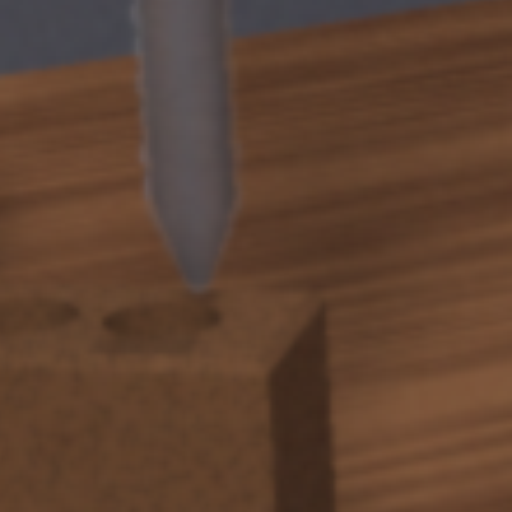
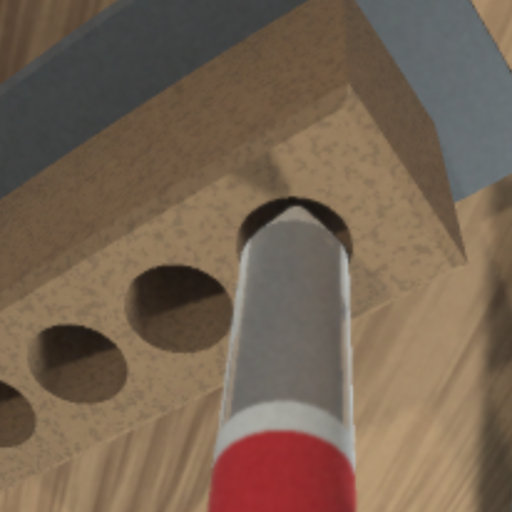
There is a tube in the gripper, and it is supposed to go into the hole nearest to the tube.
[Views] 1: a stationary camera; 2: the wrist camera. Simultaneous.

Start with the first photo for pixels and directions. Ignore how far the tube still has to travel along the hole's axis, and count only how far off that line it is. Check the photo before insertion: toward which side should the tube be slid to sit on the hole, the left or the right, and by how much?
The left, 5.3 mm
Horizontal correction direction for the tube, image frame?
left
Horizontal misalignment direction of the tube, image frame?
right
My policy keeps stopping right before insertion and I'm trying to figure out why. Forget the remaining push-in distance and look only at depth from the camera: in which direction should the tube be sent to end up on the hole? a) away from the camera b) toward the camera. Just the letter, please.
b
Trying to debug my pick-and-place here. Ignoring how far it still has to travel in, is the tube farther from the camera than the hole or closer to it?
Farther
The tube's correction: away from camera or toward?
Toward the camera.
